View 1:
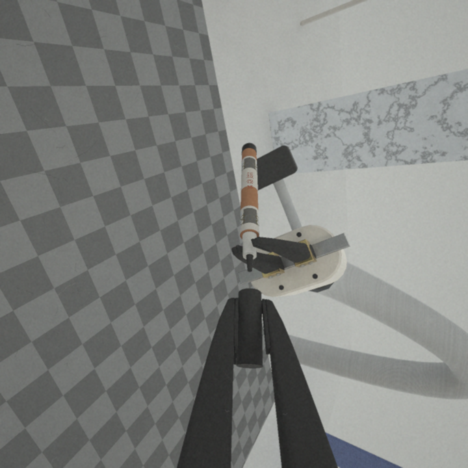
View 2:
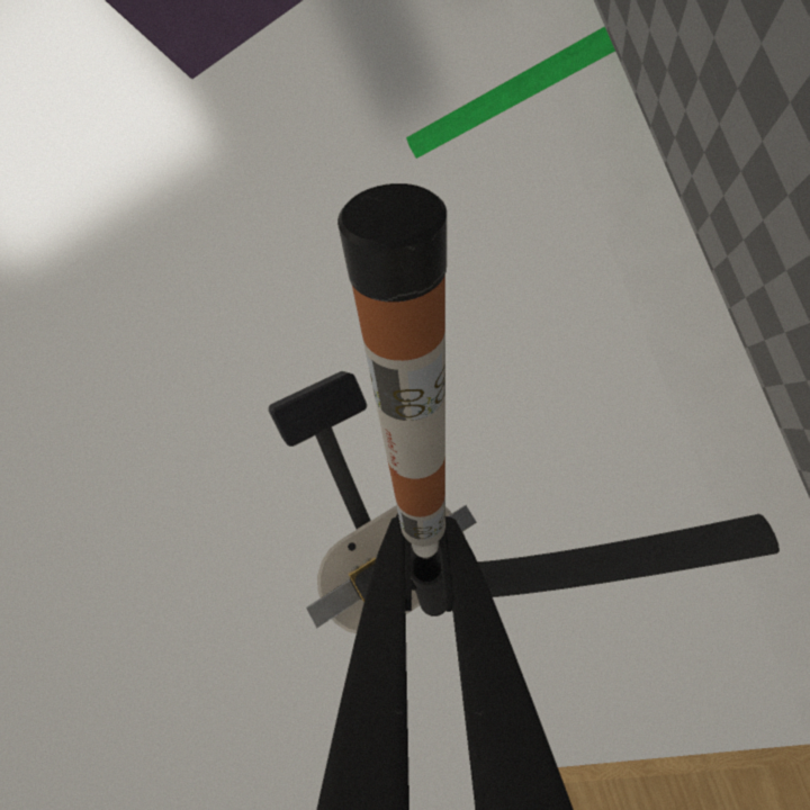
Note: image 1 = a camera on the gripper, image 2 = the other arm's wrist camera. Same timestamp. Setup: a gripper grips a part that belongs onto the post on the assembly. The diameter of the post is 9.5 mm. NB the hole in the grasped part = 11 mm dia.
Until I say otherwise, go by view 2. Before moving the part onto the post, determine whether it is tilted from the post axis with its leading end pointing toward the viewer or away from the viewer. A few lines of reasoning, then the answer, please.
Leading end at (426, 566)
30 mm back along its center line: (432, 593)
If it were straight, that would be at (429, 588)
The difference has a component of 6.0 px toward the viewer
At about 2.49 px/mm, that's 6.0 / 2.49 = 2.4 mm
Its rear end leans asin(2.4 / 30) = 5° that way, so its leading end points away from the viewer
Answer: Away
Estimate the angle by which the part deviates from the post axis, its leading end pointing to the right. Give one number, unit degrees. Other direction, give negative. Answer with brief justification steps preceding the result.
Leading end at (426, 566)
30 mm back along its center line: (432, 593)
If it were straight, that would be at (429, 588)
The difference has a component of 3.3 px to the right
At about 2.39 px/mm, that's 3.3 / 2.39 = 1.4 mm
Its rear end leans asin(1.4 / 30) = 3° that way, so its leading end points to the left
Answer: -3
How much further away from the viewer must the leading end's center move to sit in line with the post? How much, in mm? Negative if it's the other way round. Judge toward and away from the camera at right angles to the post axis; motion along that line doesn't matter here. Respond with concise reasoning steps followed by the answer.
View 2: leading end at (426, 566), post at (426, 555)
View 1: leading end at (249, 292), post at (249, 270)
Let g be the gap along the axis, d the offset away from view 2's camera, and s the offset to the right in view 2
s ≈ -0.3 mm
In view 2 it looks 4.1 mm out along the axis: 0.31 g - 0.95 d = 4.1
In view 1 it looks 12.4 mm out along the axis: 0.85 g - 0.48 d + 0.21 s = 12.4
Solving: g = 15.0 mm, d = 0.6 mm
Answer: -0.6
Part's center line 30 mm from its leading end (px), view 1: (249, 348)
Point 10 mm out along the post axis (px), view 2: (427, 564)
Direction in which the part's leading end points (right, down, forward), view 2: [-0.13, -0.64, -0.76]
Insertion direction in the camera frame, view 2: [-0.08, -0.58, -0.81]
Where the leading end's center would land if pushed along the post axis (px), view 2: (425, 553)
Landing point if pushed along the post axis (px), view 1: (249, 270)
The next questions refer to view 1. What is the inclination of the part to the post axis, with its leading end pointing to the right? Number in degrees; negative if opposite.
1
